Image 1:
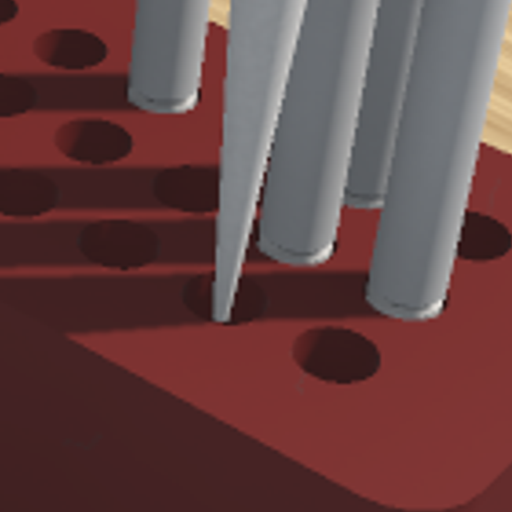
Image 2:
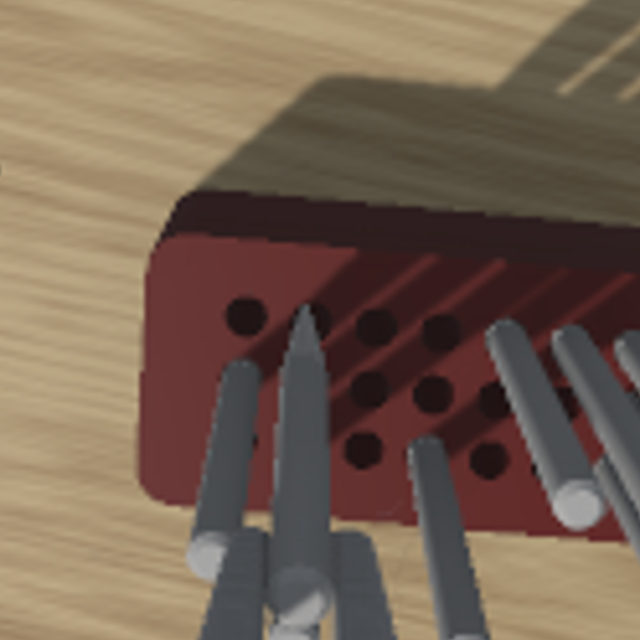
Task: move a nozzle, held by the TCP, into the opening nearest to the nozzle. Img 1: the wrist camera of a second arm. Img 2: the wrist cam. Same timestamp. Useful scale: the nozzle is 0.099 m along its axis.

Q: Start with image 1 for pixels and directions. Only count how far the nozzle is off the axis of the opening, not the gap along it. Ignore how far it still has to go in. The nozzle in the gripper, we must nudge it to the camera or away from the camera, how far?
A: Away from the camera, 2.6 mm.
